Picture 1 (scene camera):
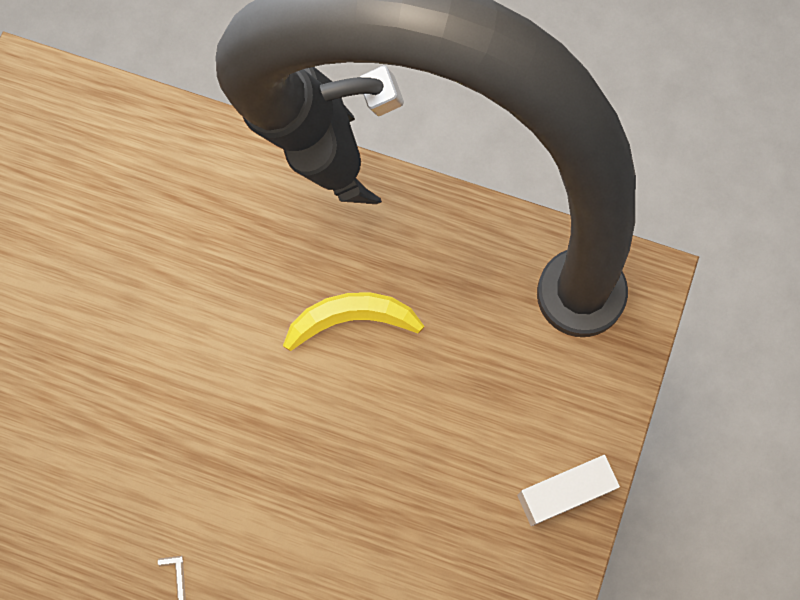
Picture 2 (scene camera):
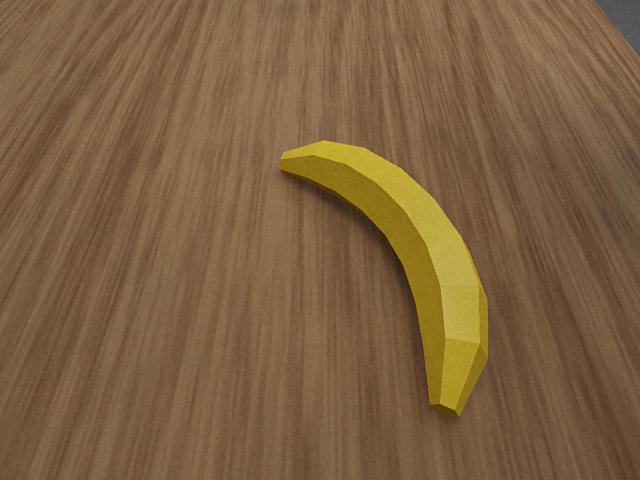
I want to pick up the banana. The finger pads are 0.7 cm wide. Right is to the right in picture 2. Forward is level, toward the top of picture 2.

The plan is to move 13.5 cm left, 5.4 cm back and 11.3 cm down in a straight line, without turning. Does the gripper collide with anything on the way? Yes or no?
Yes
